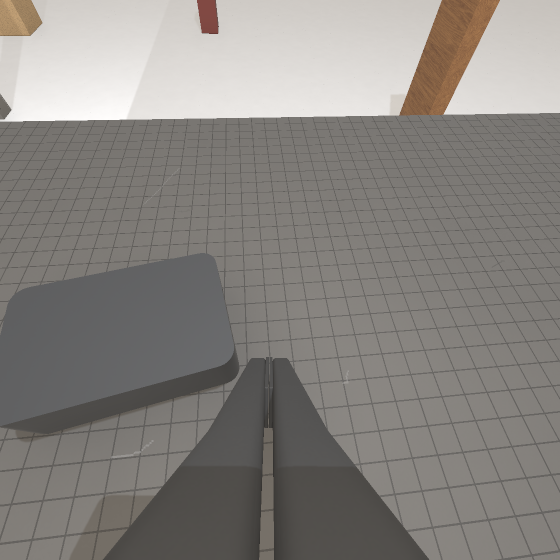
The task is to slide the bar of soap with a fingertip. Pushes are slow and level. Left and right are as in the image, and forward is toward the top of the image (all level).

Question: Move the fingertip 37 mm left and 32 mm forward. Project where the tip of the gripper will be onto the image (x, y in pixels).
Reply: [194, 304]

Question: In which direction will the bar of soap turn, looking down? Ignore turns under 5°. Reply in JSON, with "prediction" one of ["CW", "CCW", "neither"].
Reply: {"prediction": "CCW"}

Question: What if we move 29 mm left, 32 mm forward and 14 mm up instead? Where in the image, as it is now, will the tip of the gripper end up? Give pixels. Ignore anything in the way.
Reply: [204, 290]

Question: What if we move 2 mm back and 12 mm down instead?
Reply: [268, 383]

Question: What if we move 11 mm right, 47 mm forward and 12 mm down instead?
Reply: [291, 292]
